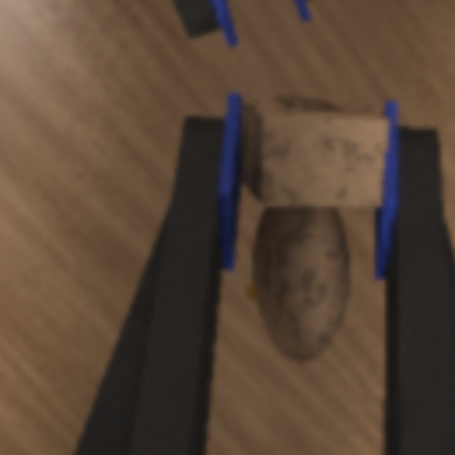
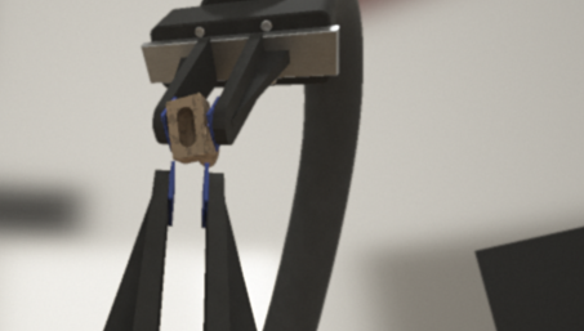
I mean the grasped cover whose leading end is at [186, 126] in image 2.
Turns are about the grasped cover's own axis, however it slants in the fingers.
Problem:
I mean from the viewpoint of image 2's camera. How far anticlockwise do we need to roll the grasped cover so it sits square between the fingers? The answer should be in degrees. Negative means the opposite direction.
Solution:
-13

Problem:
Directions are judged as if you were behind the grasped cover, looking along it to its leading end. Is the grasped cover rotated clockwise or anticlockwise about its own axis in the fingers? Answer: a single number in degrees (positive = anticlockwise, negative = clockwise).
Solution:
-13
